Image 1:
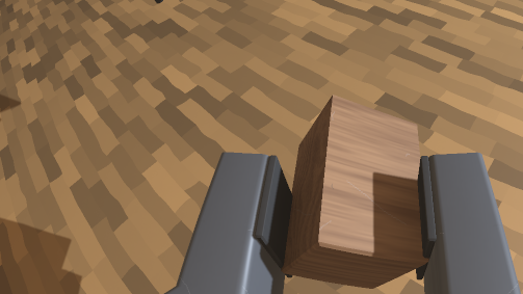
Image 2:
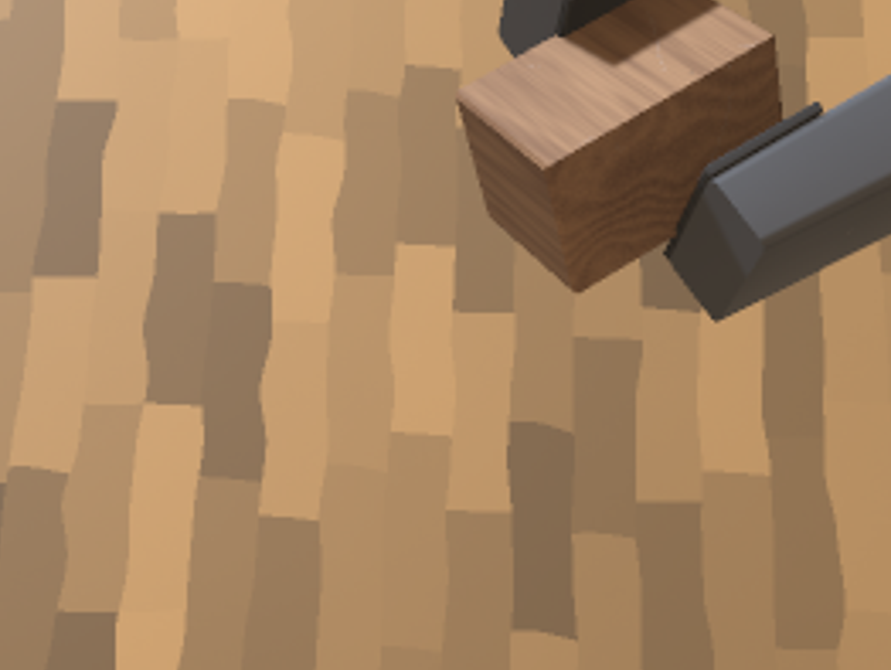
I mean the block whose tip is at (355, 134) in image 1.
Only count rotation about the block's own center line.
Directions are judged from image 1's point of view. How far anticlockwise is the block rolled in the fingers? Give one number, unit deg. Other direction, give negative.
-29
